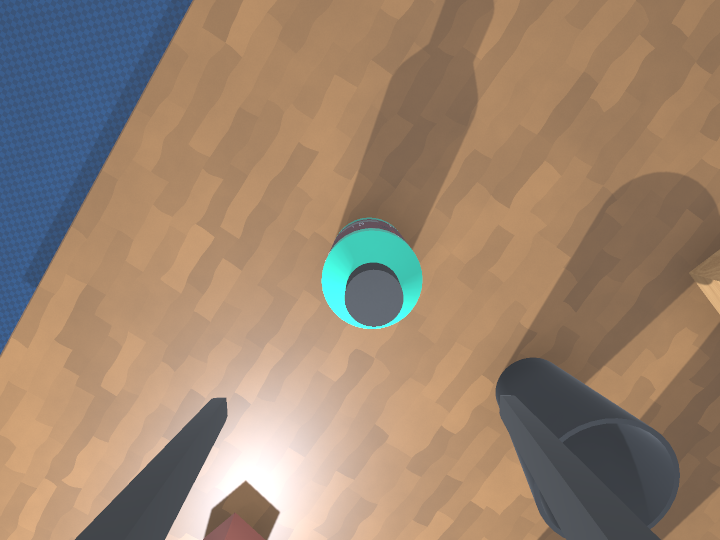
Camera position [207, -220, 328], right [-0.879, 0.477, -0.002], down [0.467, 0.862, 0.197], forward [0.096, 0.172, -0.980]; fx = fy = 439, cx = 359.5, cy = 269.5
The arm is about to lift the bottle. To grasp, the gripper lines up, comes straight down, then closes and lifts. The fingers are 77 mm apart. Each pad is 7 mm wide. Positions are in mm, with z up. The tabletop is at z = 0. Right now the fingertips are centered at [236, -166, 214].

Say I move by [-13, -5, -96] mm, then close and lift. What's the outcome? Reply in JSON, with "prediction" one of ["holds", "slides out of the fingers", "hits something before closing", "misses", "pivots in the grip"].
{"prediction": "holds"}

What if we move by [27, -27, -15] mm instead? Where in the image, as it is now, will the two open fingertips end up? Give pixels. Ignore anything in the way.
[119, 350] and [367, 347]

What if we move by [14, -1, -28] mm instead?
[216, 381] and [438, 379]

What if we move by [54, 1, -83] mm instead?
[183, 370] and [344, 369]

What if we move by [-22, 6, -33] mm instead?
[316, 345] and [534, 343]

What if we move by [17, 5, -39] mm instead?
[226, 386] and [431, 384]

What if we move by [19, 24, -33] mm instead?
[245, 435] and [453, 433]

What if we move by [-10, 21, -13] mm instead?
[300, 424] and [543, 422]

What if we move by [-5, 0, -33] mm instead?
[267, 353] and [484, 351]
